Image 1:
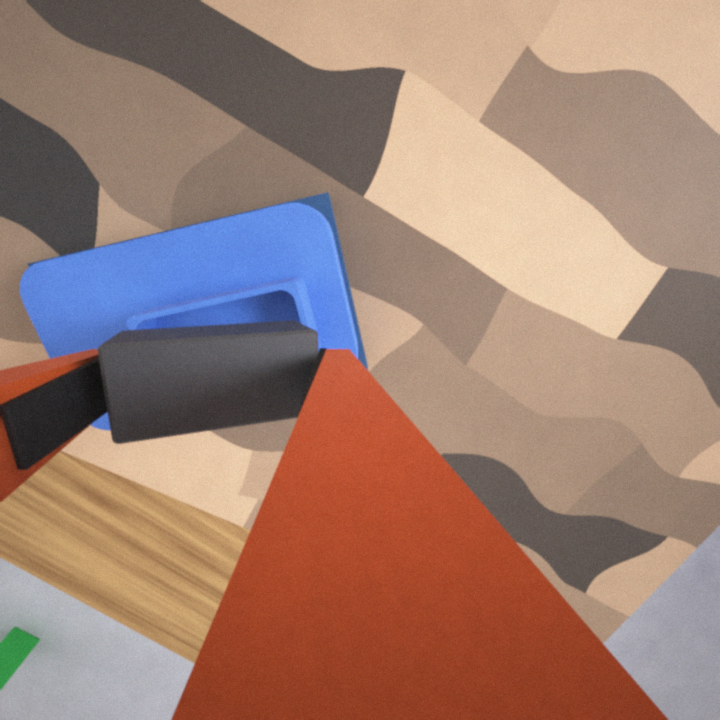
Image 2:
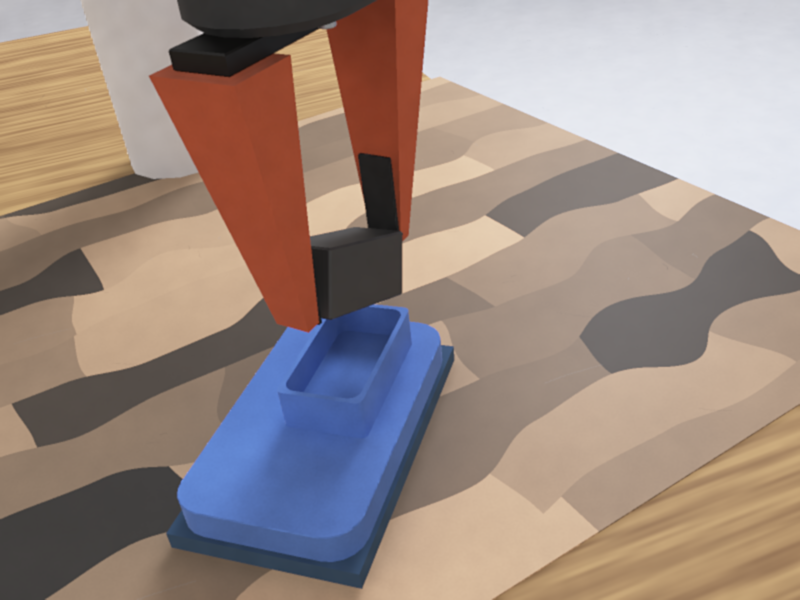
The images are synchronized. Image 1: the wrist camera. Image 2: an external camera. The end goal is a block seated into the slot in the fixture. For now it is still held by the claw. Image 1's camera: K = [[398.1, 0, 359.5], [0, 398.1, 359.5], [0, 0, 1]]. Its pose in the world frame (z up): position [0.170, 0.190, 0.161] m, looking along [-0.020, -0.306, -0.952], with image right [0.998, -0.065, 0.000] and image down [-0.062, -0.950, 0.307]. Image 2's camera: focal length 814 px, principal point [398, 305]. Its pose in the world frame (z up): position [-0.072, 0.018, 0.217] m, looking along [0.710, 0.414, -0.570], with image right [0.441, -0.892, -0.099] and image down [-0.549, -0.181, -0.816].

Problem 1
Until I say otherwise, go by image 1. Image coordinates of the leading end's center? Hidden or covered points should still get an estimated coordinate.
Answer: [217, 363]

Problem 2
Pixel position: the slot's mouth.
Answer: [224, 347]

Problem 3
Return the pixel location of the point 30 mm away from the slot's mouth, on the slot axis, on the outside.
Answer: [186, 379]

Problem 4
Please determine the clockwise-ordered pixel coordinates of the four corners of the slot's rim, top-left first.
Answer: [131, 322], [291, 287], [314, 371], [163, 402]

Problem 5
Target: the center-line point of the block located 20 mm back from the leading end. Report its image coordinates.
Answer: [221, 379]

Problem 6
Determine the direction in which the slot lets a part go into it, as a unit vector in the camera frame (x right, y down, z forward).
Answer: [0.00, -0.31, 0.95]

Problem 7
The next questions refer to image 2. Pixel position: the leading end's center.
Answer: [344, 303]

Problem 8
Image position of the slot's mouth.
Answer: [346, 347]

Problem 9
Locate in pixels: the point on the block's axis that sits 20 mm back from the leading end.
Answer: [343, 248]

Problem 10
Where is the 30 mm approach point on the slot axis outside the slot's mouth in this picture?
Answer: [334, 279]

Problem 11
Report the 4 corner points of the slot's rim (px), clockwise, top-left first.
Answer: [336, 303], [403, 310], [357, 399], [281, 389]

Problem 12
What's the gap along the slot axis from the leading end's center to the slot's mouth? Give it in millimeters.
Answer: 17.6 mm

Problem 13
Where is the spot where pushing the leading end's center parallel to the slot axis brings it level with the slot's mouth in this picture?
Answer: [350, 341]

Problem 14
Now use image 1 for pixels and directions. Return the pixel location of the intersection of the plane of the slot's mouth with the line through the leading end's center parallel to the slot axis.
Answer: [236, 346]

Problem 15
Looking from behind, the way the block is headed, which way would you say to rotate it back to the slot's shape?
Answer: Counterclockwise.

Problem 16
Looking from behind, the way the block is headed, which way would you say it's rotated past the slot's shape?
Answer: Clockwise.

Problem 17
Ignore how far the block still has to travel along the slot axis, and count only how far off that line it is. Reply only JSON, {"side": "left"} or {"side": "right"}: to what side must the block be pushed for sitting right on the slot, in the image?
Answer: {"side": "left"}

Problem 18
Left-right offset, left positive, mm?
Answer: -3.8 mm

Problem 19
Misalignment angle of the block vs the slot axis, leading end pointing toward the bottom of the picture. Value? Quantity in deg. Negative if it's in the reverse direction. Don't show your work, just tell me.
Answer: +5.6

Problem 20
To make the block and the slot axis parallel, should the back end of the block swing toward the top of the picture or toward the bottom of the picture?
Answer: down

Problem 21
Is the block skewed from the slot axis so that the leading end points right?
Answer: no

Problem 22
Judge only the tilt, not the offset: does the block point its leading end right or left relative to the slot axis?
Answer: left
